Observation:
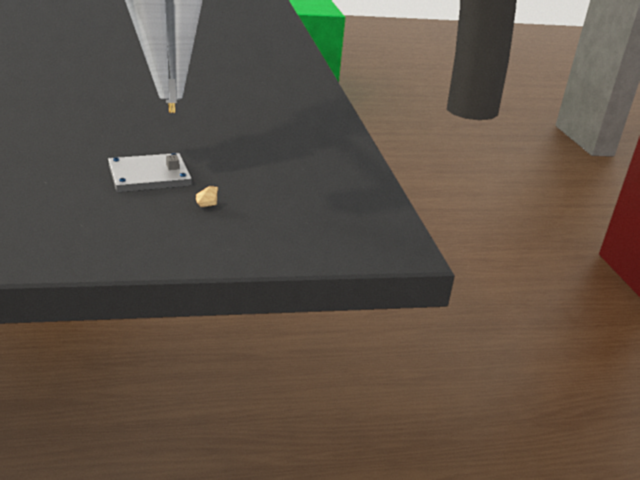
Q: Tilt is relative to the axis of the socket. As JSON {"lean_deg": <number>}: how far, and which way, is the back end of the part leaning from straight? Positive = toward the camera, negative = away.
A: {"lean_deg": -19}
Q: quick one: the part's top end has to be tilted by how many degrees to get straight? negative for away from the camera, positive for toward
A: +19°
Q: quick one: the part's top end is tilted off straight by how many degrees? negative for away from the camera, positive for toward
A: -19°
